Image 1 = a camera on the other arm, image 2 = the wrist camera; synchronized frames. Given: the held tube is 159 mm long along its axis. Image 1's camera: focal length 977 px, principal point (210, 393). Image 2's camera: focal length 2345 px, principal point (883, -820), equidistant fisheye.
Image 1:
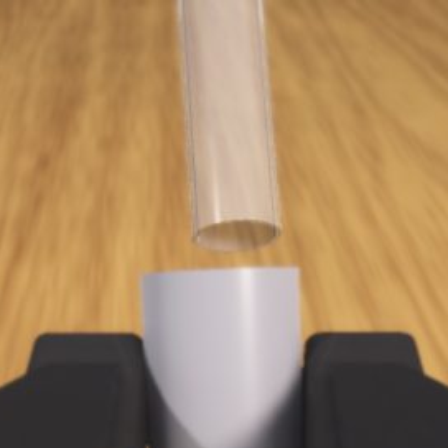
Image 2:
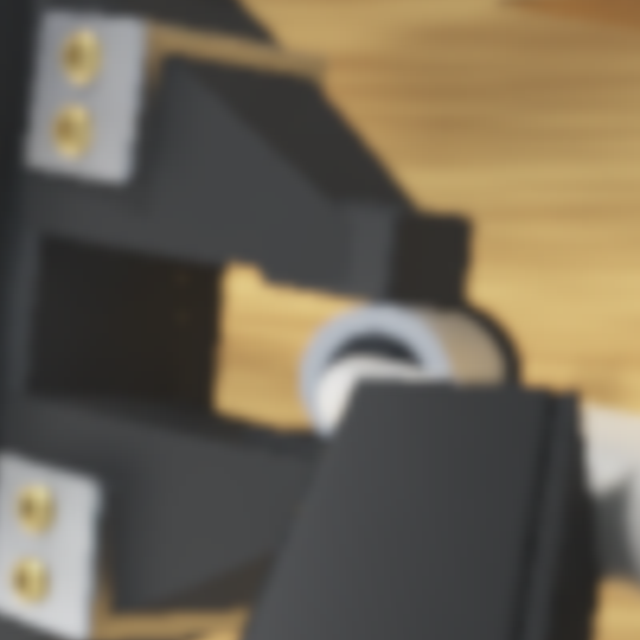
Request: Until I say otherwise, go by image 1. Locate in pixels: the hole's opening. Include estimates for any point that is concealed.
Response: (218, 271)
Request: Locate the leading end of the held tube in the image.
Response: (236, 236)
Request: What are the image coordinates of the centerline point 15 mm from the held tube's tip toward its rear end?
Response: (225, 86)
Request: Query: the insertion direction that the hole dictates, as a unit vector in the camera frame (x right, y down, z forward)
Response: [0.04, 0.99, 0.10]
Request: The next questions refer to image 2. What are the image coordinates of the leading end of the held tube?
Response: (363, 400)
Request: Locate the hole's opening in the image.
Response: (375, 382)
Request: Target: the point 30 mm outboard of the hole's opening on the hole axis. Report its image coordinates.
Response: (299, 389)
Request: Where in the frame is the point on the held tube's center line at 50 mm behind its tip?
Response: (435, 428)
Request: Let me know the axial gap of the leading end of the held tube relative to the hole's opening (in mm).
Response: 3.0 mm
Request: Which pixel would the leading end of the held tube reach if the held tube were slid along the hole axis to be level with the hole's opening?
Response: (370, 399)
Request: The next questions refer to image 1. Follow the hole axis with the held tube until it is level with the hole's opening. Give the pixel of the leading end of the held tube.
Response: (238, 270)
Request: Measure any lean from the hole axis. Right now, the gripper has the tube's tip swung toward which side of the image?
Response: Right
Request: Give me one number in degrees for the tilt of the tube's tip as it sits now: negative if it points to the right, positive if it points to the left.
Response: -2°
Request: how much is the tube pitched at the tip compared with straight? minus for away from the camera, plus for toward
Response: +18°
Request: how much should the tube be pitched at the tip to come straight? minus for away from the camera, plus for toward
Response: -18°
